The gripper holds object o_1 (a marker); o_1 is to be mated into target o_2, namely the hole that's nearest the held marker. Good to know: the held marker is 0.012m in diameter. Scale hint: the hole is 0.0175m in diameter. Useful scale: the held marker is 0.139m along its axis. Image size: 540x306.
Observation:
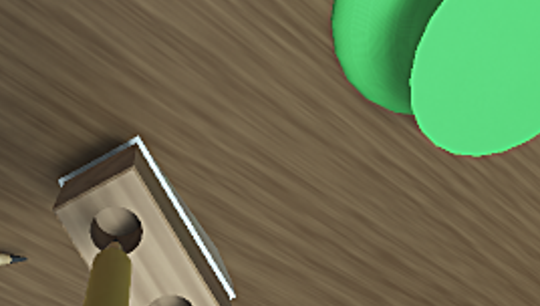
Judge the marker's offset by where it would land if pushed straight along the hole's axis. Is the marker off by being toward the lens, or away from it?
Away from the lens, 3 mm.
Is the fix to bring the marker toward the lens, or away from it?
Toward the lens, 3 mm.
